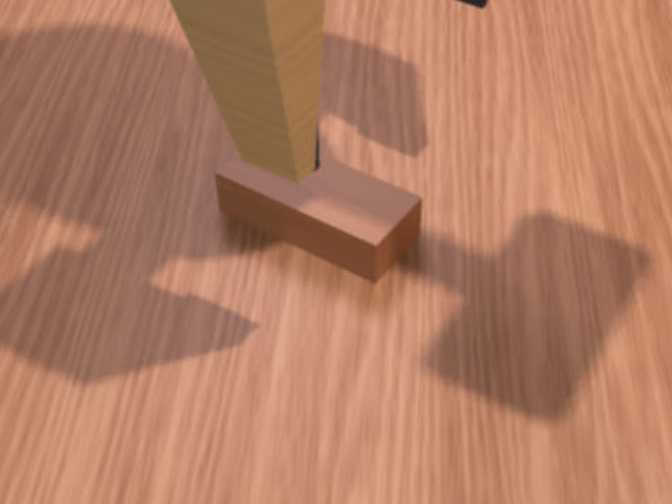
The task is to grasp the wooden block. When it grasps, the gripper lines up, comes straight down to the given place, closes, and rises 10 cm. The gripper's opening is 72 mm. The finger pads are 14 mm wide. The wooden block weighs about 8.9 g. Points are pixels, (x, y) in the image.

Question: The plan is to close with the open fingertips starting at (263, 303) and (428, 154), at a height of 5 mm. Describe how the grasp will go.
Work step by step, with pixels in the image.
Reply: Way in: clear.
The fingers overlap it by 9 mm from their tips.
Width at the pads: 22 mm
Once gripped, the pads press on it head-on.
Weight: about 8.9 g
Center of mass: (318, 204), 10 mm horizontally from the middle of where it's gripped
The pads can hold that.
Answer: It's held firmly, and lifts cleanly.
